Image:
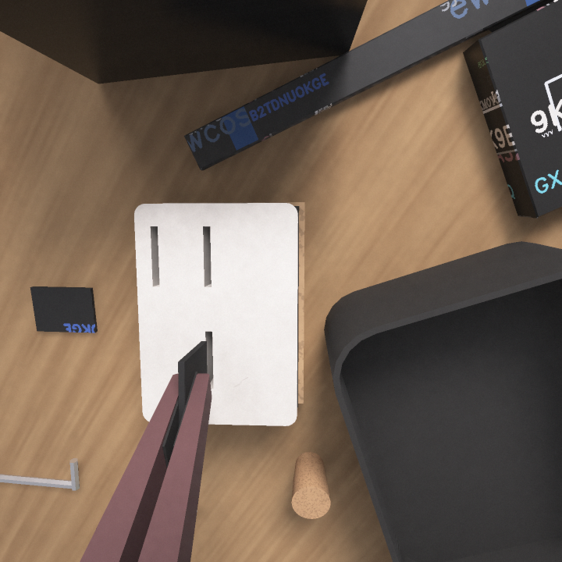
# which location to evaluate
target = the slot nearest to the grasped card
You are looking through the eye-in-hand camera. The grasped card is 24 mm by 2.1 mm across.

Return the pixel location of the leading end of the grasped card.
[204, 371]
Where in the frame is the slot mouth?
[209, 360]
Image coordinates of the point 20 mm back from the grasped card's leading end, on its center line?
[191, 388]
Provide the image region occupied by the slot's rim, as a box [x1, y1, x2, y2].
[205, 331, 213, 388]
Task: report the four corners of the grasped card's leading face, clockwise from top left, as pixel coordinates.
[201, 340], [207, 340], [207, 402], [201, 402]
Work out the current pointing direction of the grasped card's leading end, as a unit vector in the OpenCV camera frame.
[0.01, -0.04, 1.00]
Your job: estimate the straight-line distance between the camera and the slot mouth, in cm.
16.4 cm
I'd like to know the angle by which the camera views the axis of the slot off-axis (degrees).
23
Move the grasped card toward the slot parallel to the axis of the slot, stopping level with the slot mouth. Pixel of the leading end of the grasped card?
[212, 360]
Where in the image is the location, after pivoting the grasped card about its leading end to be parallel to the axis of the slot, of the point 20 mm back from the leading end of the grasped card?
[189, 392]
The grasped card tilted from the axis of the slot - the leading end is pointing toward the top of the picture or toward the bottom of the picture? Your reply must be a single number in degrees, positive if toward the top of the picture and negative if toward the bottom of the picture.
-4
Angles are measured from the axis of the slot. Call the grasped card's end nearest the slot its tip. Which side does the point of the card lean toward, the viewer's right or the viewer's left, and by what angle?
The viewer's left, 2°
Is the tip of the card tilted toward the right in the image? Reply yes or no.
no
